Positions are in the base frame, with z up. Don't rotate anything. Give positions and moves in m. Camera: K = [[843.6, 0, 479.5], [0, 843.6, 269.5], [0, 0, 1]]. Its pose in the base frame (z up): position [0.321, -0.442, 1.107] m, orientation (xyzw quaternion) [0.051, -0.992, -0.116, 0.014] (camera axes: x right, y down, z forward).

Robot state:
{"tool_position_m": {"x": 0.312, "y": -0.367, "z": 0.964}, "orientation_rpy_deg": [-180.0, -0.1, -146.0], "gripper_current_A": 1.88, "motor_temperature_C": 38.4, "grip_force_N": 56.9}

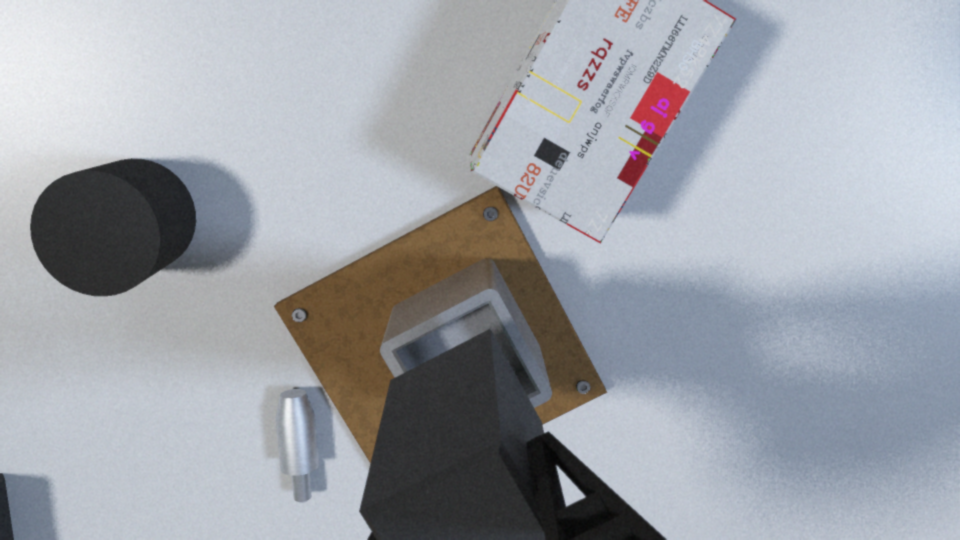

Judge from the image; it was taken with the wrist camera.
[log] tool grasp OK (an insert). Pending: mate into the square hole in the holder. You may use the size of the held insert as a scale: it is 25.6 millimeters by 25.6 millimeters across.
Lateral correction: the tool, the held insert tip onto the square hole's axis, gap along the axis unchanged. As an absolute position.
{"x": 0.312, "y": -0.367, "z": 0.964}
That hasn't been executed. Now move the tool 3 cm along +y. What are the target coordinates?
{"x": 0.312, "y": -0.337, "z": 0.964}
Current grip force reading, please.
56.9 N
